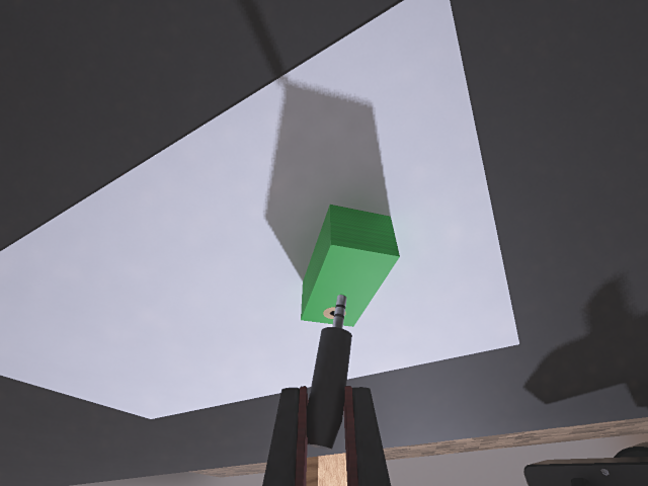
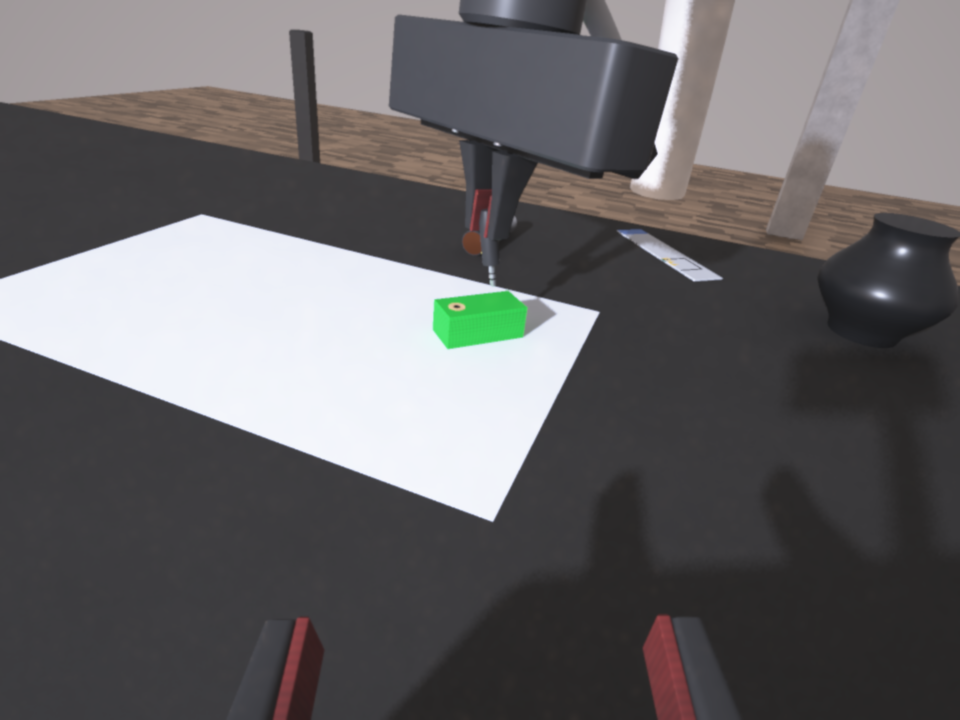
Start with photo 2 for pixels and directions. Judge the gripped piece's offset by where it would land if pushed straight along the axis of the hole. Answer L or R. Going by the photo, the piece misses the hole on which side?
R
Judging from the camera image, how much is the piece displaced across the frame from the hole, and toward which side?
20.5 mm toward the right
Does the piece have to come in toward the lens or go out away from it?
in
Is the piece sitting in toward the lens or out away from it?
out
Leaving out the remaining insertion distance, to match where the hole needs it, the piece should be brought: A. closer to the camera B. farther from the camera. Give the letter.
A
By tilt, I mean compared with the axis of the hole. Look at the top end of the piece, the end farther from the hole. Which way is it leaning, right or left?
Left
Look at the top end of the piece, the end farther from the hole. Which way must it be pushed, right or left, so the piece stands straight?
Right
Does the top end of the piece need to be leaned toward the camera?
Yes
